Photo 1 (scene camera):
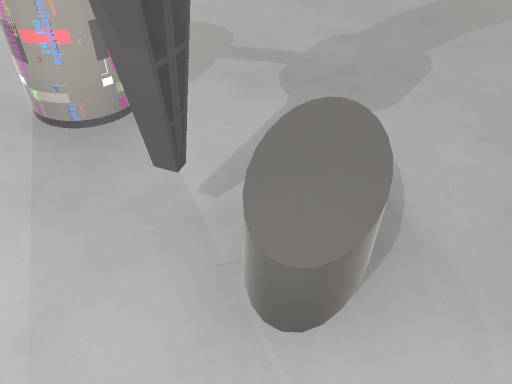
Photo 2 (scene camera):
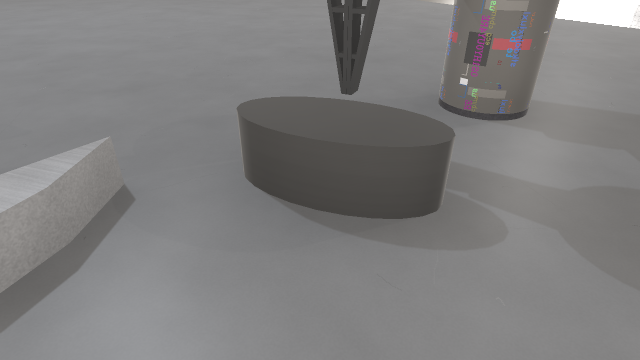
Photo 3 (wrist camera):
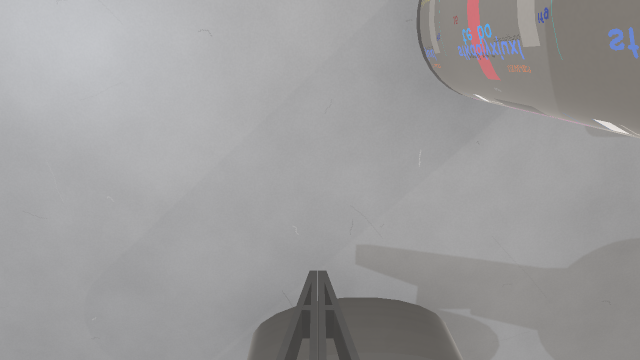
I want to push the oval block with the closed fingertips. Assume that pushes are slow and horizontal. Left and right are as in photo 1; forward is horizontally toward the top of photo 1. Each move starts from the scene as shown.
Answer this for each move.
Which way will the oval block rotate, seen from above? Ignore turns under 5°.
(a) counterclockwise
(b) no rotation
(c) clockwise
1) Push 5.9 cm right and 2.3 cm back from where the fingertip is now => a
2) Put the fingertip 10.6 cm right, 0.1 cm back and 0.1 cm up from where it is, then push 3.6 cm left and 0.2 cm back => b
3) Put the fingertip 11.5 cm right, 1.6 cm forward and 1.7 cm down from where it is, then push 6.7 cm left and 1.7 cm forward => a
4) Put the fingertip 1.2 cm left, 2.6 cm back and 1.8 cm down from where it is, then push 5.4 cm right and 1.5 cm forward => b
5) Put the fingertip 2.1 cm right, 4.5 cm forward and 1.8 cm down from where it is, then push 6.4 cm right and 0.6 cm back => c
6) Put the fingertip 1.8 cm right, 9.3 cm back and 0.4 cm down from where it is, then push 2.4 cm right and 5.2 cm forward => b
